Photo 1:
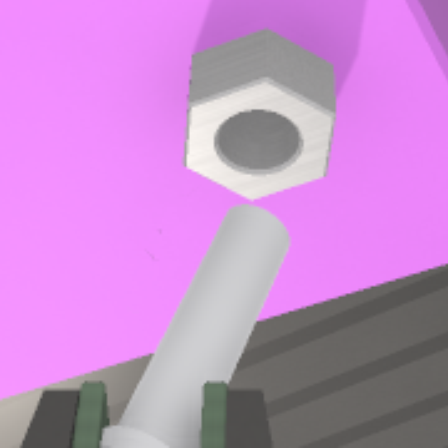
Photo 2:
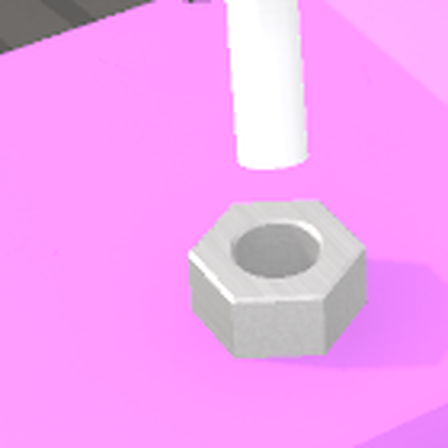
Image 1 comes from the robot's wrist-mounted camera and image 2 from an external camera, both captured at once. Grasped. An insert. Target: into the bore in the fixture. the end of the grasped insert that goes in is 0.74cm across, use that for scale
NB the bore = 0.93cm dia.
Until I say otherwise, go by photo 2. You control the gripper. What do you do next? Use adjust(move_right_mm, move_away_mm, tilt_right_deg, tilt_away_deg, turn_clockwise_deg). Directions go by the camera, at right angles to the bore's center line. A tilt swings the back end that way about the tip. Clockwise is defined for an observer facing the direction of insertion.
adjust(0.0, 0.0, 1, -21, 0)
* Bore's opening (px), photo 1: (258, 143)
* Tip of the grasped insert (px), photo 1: (257, 231)
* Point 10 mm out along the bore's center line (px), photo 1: (257, 214)
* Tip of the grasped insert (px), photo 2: (273, 158)
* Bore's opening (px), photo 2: (276, 247)
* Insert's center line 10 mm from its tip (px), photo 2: (266, 67)
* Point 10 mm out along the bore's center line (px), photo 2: (273, 174)
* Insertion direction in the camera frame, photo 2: [-0.01, 0.83, 0.55]
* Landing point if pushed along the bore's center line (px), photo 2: (276, 247)
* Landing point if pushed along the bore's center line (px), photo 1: (258, 142)
